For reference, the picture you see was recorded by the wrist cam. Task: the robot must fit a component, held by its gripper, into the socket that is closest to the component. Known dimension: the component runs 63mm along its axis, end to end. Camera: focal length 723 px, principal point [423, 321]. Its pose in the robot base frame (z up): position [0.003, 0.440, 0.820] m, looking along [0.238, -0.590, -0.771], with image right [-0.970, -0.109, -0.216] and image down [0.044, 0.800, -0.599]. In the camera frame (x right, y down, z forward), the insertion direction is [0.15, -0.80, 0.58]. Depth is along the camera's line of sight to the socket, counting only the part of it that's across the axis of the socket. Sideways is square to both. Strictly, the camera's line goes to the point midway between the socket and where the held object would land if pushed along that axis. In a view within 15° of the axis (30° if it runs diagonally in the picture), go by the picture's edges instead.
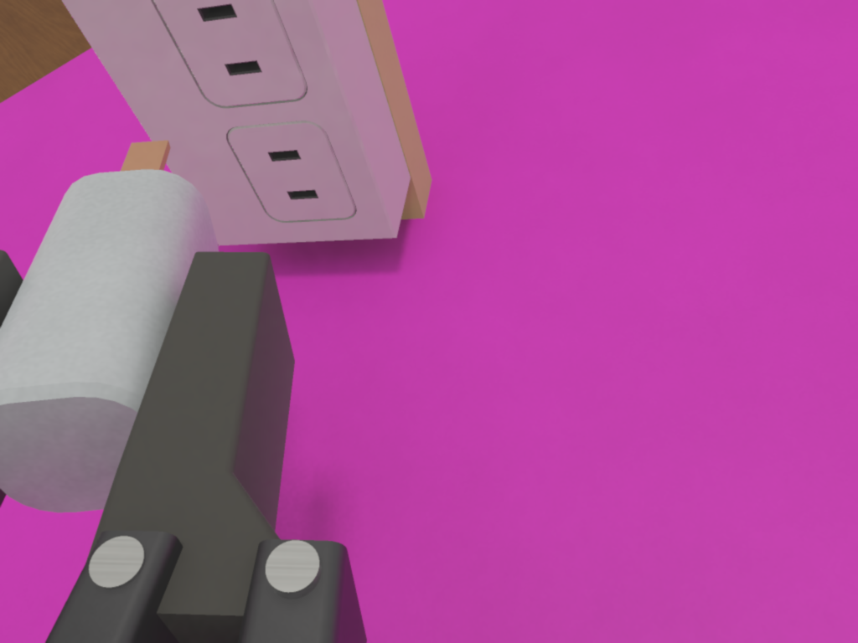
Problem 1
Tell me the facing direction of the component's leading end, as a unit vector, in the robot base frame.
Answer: [0.25, -0.96, -0.15]
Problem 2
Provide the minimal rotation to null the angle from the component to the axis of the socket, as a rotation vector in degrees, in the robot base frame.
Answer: [-9, 0, -17]
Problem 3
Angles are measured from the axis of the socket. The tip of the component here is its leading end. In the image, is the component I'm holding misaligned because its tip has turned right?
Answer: No
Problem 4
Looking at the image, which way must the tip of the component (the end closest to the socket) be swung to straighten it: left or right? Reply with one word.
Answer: right
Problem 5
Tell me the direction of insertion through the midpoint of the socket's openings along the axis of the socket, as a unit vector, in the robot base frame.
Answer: [-0.04, -1.00, 0.00]
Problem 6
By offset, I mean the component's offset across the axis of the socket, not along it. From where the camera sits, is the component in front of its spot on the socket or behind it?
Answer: behind
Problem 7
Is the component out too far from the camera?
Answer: Yes
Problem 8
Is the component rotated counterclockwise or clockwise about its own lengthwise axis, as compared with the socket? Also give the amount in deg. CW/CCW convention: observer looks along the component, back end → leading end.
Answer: 11° clockwise
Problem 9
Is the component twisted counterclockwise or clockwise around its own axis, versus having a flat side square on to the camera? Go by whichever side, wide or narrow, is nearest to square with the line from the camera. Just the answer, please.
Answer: Counterclockwise
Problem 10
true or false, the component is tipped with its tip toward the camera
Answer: false
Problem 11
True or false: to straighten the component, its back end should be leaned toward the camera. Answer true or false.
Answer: false
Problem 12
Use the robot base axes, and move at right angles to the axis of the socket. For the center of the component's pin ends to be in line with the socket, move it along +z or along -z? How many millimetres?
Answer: 2.9 mm +z
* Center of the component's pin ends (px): [161, 176]
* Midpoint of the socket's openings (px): [230, 41]
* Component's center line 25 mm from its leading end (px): [135, 259]
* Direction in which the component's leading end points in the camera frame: [-0.11, -0.66, 0.74]
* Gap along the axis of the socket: 37.1 mm
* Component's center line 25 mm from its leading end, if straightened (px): [105, 282]
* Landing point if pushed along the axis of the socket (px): [224, 55]
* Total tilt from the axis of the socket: 19°
